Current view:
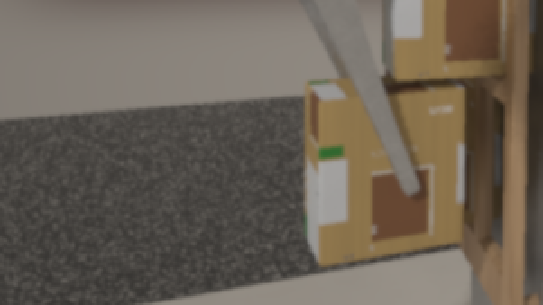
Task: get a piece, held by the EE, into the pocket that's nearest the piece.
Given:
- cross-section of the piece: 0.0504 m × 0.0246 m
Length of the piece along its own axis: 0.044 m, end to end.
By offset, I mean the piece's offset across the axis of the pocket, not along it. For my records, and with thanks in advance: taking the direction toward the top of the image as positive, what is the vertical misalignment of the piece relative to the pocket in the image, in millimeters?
+8.9 mm
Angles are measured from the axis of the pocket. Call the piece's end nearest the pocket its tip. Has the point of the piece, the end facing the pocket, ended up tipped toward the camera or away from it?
Away from it
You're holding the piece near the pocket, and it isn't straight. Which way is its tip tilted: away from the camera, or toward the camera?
away
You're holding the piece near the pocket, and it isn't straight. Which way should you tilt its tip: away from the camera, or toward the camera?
toward
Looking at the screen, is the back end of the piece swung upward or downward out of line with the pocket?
downward
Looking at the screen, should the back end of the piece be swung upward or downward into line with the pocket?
upward
